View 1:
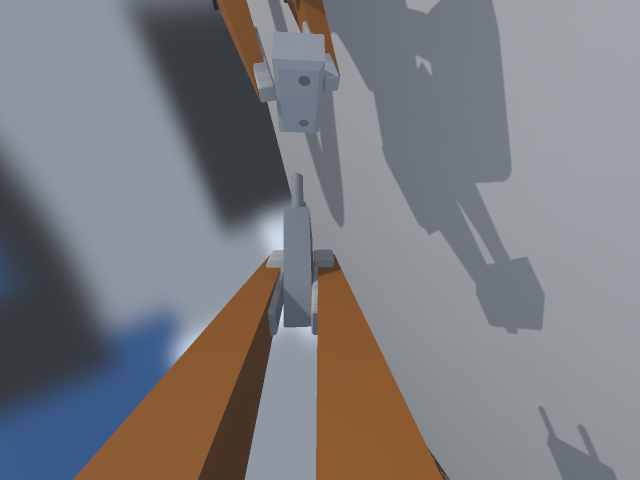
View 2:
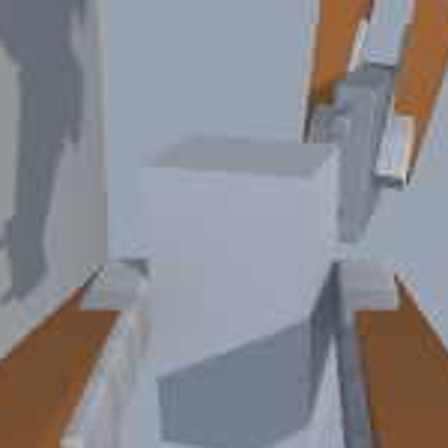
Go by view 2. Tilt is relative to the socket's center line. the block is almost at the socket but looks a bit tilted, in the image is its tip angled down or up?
its tip is angled up.
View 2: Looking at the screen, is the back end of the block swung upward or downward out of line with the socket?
downward
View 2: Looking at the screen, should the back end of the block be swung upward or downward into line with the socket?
upward
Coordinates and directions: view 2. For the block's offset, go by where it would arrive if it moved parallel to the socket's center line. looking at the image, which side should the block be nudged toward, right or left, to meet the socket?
left
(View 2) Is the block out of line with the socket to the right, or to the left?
right
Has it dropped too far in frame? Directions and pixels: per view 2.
Yes
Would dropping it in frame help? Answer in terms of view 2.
No
